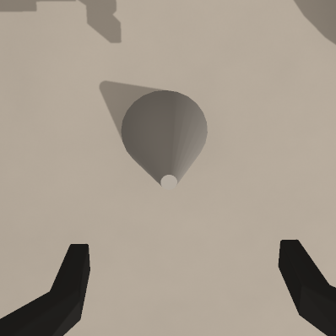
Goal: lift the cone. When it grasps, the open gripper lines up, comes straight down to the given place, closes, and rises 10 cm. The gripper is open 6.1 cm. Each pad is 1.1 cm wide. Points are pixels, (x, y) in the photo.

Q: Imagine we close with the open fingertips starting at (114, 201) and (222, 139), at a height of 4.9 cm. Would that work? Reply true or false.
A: true
